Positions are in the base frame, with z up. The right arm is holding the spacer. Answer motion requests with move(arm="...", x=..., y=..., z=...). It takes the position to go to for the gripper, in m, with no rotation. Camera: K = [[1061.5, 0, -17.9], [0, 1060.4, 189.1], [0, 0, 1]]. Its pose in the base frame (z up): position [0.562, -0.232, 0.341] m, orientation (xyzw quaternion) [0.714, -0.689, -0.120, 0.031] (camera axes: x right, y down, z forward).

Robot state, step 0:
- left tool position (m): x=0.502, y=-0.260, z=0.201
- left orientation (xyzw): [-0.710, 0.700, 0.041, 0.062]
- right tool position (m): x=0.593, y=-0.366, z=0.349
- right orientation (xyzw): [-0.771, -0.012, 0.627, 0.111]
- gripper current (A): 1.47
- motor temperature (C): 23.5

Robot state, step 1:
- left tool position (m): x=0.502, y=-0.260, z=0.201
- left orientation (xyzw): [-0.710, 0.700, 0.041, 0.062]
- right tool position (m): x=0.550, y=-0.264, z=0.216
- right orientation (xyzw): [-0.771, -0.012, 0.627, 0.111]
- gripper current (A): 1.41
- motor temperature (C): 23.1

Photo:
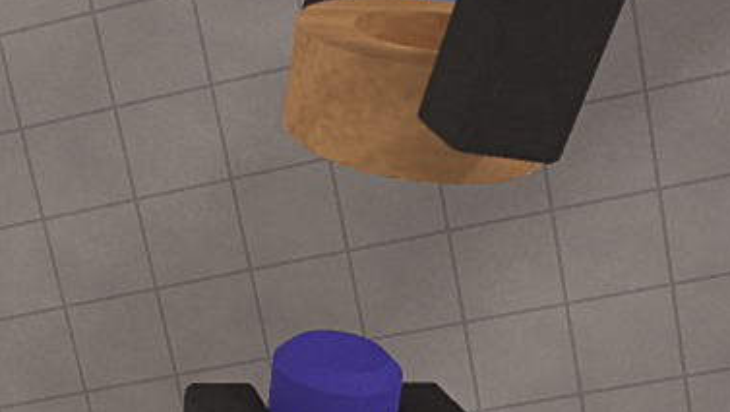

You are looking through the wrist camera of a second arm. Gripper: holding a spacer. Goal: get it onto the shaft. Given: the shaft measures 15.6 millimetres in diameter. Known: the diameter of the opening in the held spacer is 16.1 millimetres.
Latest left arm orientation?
[-0.710, 0.700, 0.041, 0.062]
